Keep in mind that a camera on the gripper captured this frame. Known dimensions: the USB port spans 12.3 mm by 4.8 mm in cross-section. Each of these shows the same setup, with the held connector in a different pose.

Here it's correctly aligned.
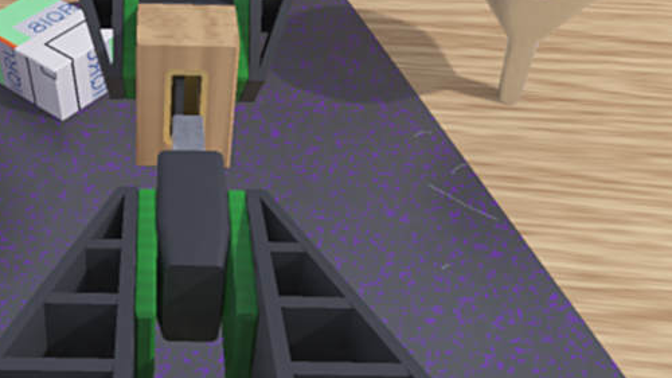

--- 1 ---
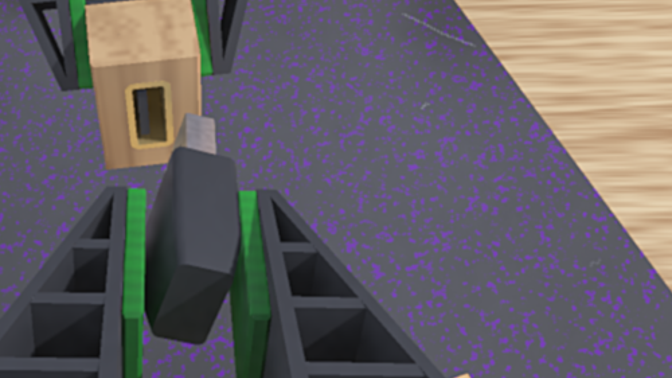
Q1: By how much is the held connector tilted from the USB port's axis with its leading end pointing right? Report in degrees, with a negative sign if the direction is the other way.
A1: +5
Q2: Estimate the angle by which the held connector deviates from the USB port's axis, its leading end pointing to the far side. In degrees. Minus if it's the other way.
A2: +14
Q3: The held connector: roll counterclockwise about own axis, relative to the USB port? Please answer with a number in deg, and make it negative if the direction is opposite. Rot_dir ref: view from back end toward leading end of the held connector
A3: -19
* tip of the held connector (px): (188, 147)
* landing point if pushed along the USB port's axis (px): (184, 122)
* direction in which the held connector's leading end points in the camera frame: [0.00, -0.65, 0.76]

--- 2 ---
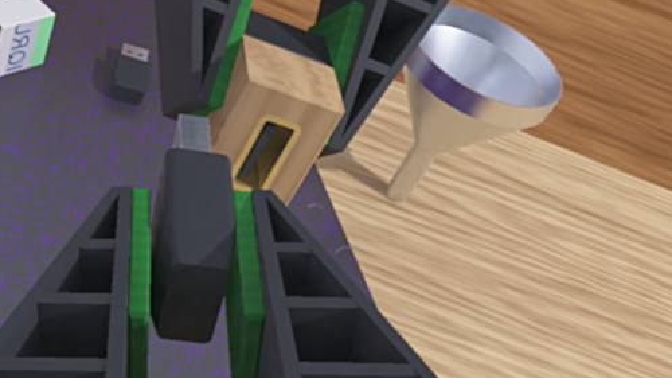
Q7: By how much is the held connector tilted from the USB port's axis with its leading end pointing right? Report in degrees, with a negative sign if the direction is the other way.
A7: 0
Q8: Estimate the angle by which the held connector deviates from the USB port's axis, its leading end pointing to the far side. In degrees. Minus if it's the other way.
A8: 0
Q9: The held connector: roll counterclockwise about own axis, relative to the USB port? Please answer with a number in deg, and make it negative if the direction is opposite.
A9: +12
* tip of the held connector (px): (186, 148)
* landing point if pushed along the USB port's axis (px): (186, 147)
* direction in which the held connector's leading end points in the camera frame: [0.00, -0.64, 0.77]

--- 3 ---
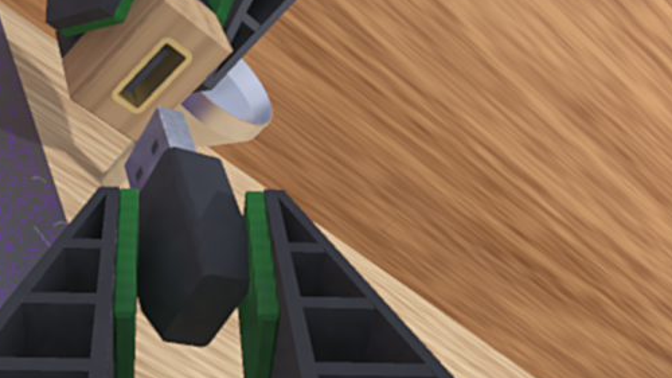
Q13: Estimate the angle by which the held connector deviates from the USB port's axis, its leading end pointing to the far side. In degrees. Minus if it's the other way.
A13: -4
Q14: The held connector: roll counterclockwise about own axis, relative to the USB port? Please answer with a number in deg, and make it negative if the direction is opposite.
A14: +18
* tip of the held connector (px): (153, 139)
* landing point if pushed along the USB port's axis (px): (131, 73)
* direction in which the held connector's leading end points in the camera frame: [-0.20, -0.71, 0.68]

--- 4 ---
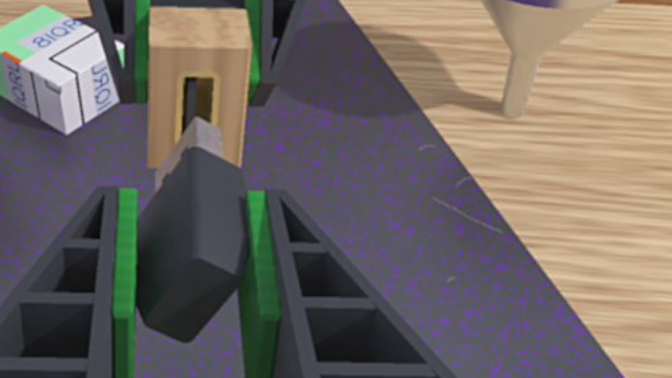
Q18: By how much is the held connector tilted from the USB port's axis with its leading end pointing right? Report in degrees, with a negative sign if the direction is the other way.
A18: 0
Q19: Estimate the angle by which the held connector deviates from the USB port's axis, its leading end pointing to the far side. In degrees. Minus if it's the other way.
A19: 0
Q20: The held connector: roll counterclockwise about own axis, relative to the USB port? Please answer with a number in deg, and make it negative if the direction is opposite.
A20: -29
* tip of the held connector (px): (187, 151)
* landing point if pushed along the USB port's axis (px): (185, 113)
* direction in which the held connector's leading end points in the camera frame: [0.00, -0.62, 0.78]

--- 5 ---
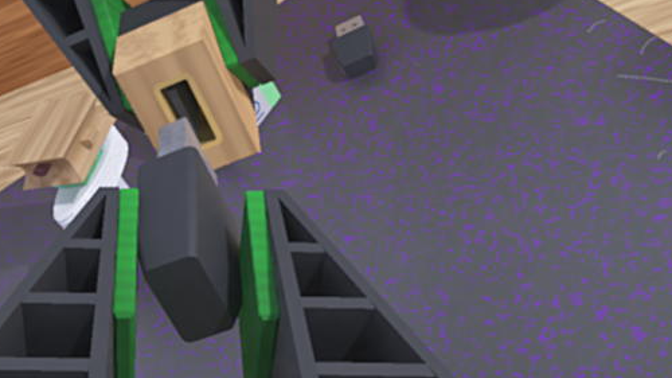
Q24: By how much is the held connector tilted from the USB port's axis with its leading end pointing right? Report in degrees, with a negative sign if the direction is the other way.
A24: 0
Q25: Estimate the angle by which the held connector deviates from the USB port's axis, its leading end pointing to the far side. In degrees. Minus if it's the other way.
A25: 0
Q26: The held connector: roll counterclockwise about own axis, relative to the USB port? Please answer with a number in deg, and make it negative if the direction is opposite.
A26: 0
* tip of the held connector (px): (188, 152)
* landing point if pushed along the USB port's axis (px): (188, 114)
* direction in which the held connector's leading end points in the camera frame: [0.01, -0.61, 0.79]

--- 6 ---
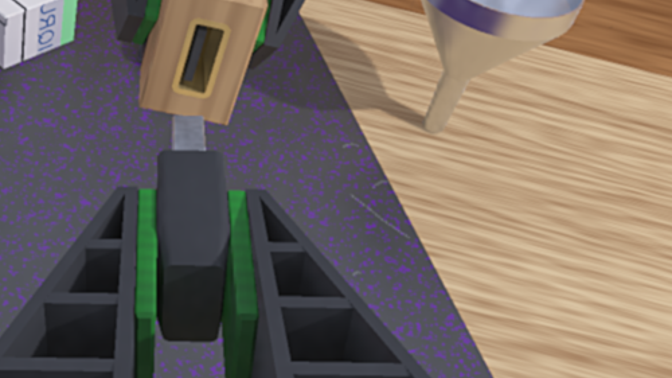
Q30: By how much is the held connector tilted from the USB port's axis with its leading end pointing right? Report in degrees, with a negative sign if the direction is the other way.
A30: 0
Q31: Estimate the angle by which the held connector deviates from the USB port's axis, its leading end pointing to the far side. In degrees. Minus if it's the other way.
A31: +1
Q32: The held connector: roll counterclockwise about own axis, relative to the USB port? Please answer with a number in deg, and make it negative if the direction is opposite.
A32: +12
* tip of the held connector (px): (186, 148)
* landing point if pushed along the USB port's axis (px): (185, 79)
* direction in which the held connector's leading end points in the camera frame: [0.00, -0.64, 0.77]

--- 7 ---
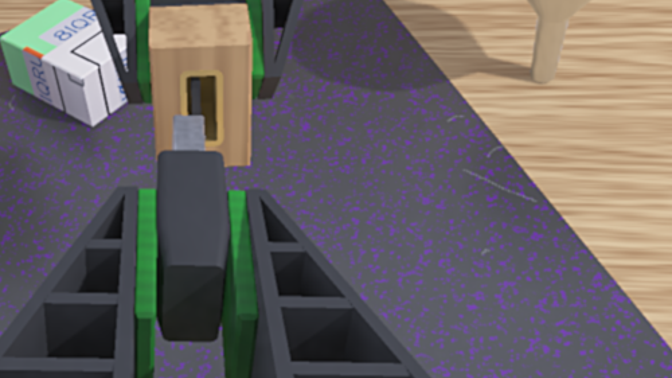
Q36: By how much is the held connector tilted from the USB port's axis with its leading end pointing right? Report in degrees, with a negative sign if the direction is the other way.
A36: 0
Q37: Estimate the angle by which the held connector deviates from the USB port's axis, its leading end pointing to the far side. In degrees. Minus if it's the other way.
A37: 0
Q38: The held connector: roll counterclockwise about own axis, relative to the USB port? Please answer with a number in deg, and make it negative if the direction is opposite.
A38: -4
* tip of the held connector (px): (186, 148)
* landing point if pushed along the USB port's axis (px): (185, 109)
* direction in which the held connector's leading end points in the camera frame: [0.00, -0.64, 0.77]
